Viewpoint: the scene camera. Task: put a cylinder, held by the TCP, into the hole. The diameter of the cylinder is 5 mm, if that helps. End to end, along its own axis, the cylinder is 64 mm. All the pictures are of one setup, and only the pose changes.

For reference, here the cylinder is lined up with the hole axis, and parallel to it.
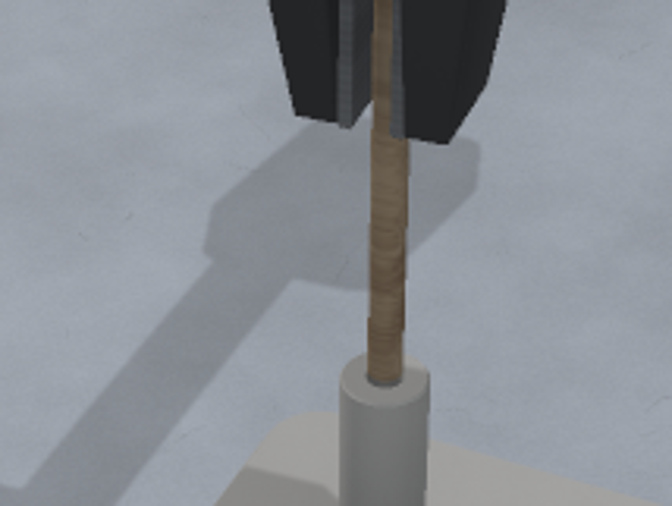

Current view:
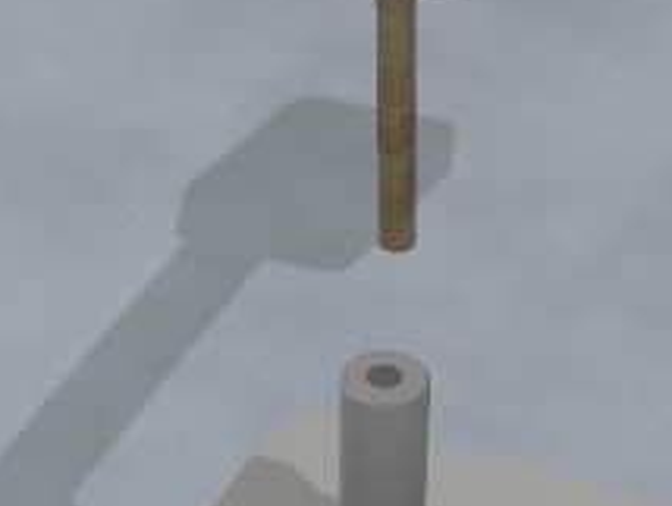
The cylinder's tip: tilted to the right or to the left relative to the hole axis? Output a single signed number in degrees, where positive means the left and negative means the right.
-2
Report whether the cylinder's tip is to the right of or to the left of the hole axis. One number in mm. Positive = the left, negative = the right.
-1.2

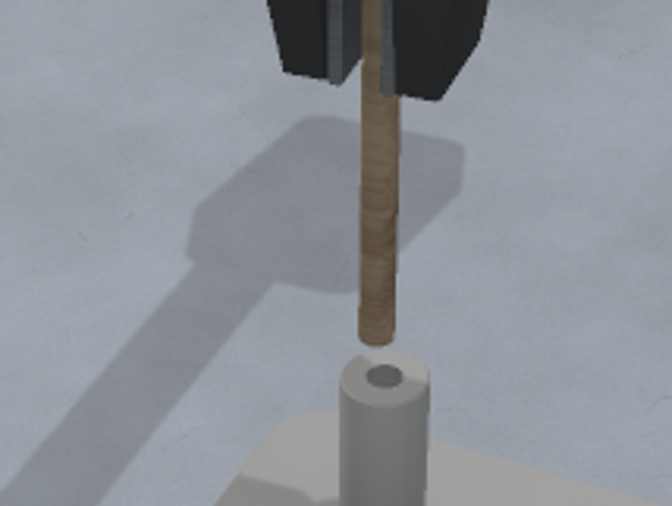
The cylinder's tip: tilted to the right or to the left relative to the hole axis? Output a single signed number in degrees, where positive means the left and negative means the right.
0
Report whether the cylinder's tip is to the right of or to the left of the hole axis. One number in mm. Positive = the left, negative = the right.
1.3

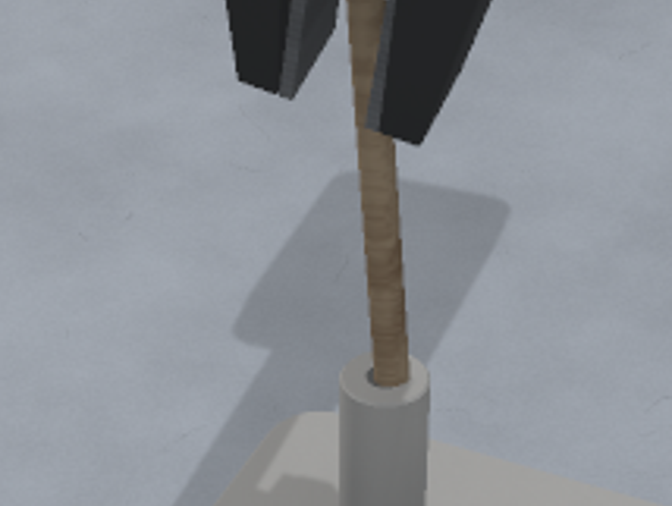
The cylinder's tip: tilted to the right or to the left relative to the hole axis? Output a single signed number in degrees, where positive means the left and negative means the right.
-5
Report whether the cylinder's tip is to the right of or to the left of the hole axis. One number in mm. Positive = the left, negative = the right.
-1.0

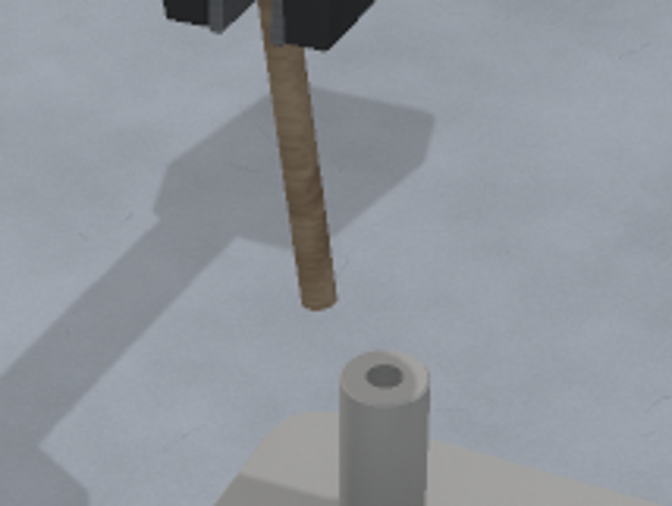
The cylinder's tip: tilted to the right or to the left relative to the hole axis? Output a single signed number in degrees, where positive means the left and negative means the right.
-7
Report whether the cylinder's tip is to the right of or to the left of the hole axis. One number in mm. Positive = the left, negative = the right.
9.3

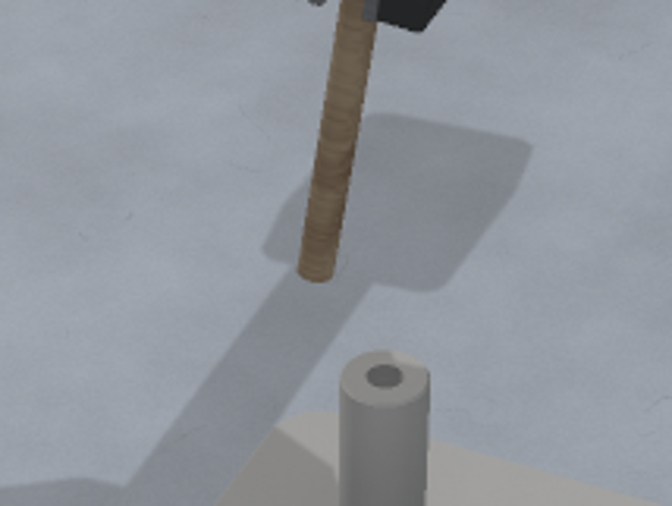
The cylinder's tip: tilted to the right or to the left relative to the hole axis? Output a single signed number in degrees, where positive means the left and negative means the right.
8
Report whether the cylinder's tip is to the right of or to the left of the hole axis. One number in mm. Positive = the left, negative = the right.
9.8

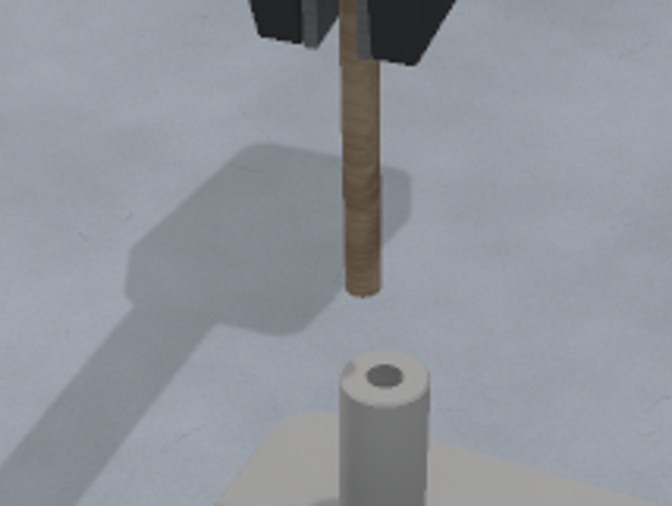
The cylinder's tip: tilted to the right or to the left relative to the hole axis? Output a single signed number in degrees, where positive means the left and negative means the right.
-1
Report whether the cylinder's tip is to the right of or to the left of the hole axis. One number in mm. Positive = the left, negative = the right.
3.3

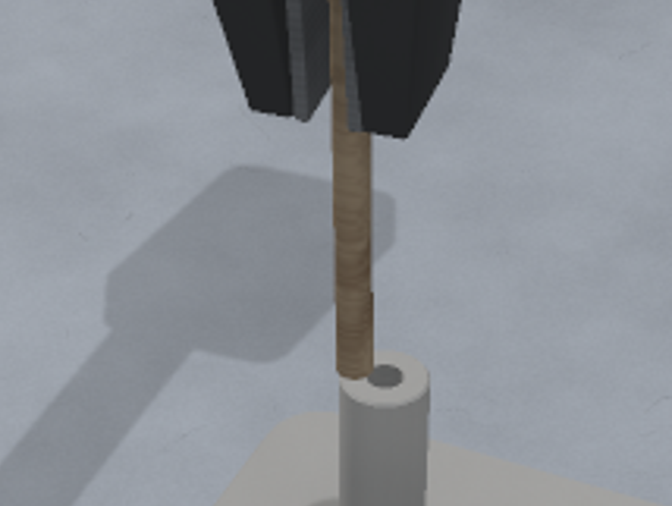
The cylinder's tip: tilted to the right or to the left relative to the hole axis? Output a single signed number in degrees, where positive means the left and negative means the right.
-1
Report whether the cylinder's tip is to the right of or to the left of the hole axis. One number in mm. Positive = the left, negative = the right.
4.2
